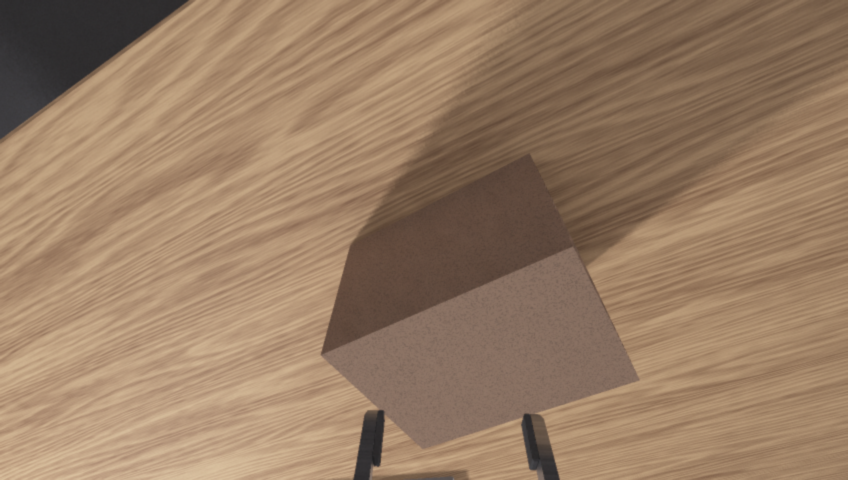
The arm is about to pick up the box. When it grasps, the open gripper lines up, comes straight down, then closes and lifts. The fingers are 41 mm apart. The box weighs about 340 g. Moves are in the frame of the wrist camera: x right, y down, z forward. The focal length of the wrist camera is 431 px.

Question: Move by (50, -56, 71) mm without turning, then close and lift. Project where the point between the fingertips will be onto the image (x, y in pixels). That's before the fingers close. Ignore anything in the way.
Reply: (550, 233)

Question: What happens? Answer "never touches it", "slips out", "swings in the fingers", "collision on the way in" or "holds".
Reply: slips out

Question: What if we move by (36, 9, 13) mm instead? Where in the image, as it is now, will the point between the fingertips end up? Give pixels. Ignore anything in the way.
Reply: (561, 428)
